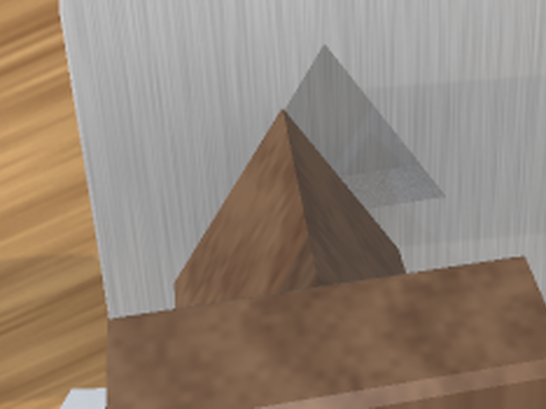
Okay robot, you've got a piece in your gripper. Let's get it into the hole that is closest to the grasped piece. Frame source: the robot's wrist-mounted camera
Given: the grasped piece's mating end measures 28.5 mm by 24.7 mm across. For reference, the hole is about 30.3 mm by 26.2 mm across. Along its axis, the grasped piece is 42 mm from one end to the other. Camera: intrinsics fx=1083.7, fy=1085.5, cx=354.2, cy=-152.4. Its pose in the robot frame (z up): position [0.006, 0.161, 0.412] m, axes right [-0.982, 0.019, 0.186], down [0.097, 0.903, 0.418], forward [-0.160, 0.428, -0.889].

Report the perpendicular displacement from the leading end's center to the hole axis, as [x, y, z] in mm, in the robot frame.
[-5.8, -5.5, 0.0]
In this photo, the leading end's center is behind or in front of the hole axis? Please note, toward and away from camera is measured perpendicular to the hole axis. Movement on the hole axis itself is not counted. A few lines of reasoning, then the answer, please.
Leading end at [286, 215], hole at [328, 160]
Gap along the axis ≈ 2.4 mm
Pushed straight in, it lands at [284, 201]
Its miss has a component of 29.5 px away from the viewer
Scale that way ≈ 6.18 px/mm
Offset = 29.5 / 6.18 = 4.8 mm
Final answer: behind
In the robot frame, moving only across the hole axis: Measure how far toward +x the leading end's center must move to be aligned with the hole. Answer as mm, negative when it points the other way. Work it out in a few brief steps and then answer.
Move to the right ≈ 6.4 mm, along [-0.99, -0.12, 0.00]
Move away from the viewer ≈ -4.8 mm, along [-0.12, 0.99, 0.00]
x: 6.4 × -0.99 + -4.8 × -0.12 = -5.8 mm
Final answer: -5.8
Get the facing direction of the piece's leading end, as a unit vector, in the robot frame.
[0.00, 0.00, -1.00]
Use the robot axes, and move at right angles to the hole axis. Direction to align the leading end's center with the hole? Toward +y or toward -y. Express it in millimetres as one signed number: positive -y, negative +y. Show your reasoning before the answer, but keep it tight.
Move to the right ≈ 6.4 mm, along [-0.99, -0.12, 0.00]
Move away from the viewer ≈ -4.8 mm, along [-0.12, 0.99, 0.00]
y: 6.4 × -0.12 + -4.8 × 0.99 = -5.5 mm
Final answer: 5.5
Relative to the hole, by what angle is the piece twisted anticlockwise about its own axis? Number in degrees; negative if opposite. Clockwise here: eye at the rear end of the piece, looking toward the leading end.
-1
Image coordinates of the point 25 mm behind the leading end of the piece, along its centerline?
[318, 391]
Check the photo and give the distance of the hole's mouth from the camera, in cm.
13.9 cm
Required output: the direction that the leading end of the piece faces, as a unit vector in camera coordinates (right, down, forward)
[-0.19, -0.41, 0.89]
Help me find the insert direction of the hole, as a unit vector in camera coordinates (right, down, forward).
[-0.19, -0.42, 0.89]
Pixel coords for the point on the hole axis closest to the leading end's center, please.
[332, 174]
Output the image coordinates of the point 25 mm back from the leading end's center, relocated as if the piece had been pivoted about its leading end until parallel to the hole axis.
[318, 392]
